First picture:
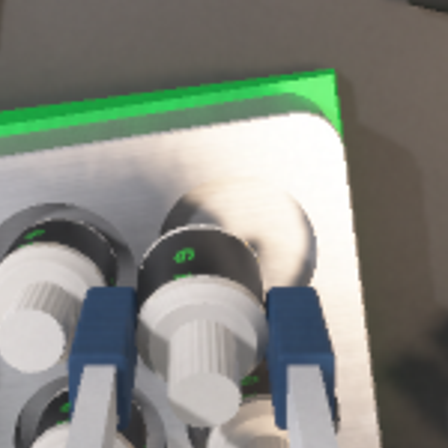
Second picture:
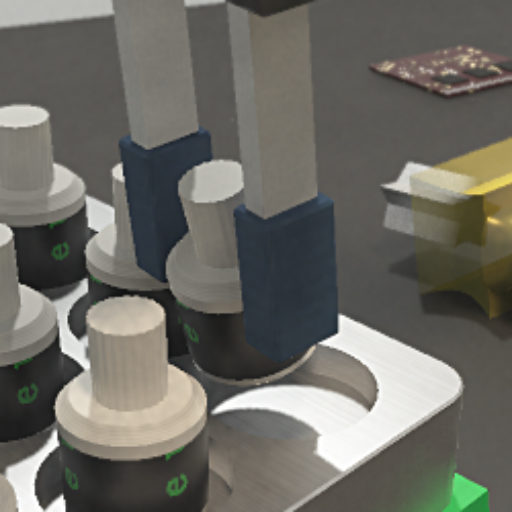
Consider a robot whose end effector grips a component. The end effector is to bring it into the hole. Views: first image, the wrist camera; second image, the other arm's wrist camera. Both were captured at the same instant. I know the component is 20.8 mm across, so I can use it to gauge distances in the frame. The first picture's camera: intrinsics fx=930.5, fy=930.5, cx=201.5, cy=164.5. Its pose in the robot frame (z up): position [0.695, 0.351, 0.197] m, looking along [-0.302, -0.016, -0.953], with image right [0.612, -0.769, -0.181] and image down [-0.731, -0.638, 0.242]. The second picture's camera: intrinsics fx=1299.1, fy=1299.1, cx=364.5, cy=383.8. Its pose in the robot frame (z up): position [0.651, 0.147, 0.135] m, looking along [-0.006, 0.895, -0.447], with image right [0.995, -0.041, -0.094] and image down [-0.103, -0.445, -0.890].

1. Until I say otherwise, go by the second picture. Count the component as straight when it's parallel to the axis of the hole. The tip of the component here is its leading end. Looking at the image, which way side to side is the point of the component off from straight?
Right
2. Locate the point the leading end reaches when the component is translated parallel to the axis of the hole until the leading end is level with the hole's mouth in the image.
x=257, y=372
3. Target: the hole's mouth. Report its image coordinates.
x=289, y=387
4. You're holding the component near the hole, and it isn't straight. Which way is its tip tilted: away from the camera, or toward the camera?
away
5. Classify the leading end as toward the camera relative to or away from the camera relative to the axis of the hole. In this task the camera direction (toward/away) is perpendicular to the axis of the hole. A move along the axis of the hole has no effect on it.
away
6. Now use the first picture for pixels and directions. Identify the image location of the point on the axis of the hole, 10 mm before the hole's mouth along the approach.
x=239, y=272
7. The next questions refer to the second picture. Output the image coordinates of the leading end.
x=257, y=349
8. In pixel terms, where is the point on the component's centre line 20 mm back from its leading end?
x=231, y=252
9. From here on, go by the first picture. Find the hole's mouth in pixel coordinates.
x=237, y=253
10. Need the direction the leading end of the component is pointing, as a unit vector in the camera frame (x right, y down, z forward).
[-0.02, -0.46, 0.89]
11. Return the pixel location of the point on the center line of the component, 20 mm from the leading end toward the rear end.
x=202, y=342
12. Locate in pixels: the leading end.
x=200, y=269
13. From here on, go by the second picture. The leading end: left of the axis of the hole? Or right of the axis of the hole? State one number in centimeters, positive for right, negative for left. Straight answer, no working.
-0.52
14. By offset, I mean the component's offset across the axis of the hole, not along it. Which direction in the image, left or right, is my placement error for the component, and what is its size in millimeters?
Left, 5.2 mm
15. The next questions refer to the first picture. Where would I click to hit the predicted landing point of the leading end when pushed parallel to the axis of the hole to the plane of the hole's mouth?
x=200, y=261
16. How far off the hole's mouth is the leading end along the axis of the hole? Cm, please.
0.45 cm
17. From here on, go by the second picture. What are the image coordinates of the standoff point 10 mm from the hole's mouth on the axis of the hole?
x=290, y=333
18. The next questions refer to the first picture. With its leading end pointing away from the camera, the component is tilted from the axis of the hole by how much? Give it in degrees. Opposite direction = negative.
-15
